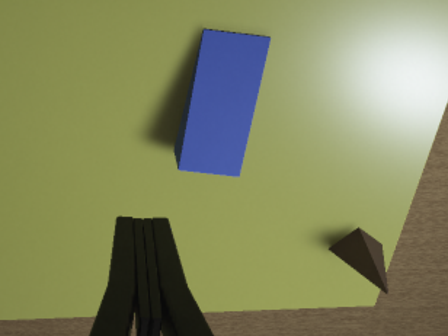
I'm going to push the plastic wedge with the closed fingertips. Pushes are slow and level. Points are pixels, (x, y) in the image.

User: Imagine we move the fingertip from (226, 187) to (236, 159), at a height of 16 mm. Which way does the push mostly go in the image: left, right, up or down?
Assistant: up

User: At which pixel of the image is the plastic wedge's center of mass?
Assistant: (215, 119)

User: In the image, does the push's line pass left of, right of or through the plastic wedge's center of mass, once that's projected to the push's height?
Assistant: Right of it

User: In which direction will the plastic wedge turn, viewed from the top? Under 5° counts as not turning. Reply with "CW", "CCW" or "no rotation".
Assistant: CCW
